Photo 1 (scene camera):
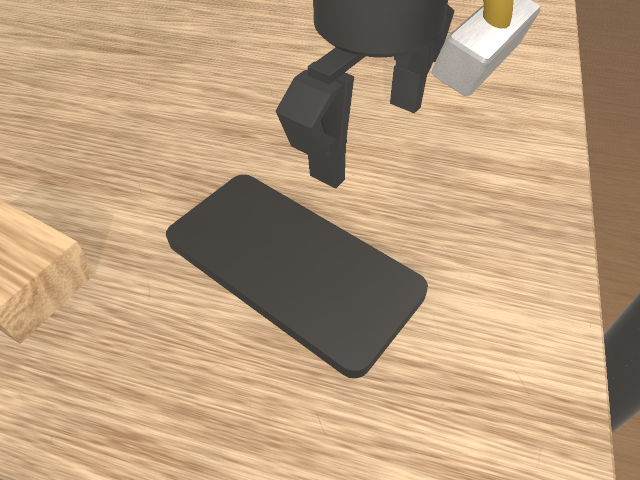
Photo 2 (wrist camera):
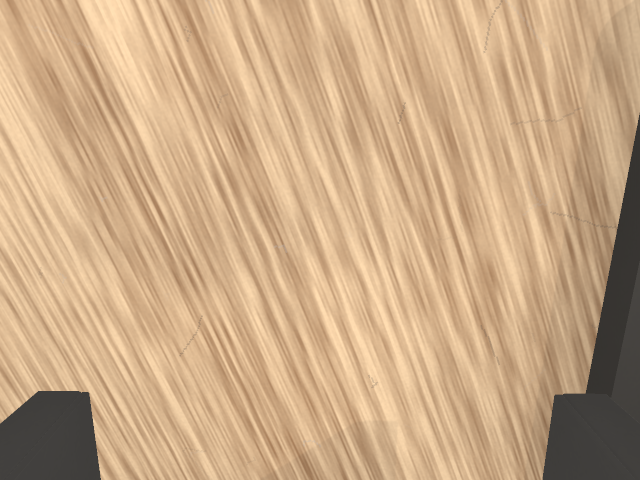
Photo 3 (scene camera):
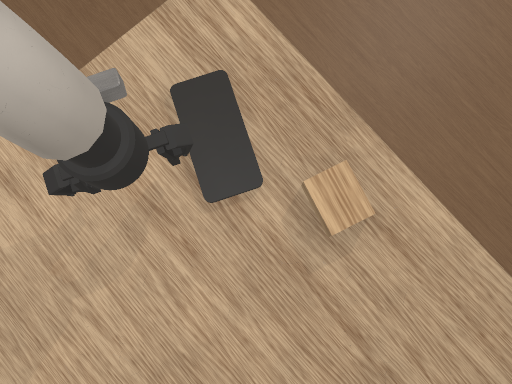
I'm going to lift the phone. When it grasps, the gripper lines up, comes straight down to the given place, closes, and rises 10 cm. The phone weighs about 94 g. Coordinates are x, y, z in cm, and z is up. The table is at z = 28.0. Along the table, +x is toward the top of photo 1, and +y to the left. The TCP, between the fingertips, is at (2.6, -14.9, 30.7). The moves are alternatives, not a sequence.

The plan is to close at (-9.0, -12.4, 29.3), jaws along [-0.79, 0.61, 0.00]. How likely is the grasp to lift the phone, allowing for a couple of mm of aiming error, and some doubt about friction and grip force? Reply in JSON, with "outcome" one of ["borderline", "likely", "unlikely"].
{"outcome": "unlikely"}

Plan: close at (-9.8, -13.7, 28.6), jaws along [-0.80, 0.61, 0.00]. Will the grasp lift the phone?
Yes.

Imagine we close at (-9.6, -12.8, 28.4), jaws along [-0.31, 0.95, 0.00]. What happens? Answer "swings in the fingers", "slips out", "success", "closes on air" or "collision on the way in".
collision on the way in

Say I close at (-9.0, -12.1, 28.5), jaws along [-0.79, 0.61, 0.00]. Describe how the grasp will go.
It's held firmly, and lifts cleanly.

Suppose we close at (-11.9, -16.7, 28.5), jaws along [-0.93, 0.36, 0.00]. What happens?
It slips out as the fingers close.

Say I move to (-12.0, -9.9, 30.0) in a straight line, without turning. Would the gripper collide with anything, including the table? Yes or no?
No
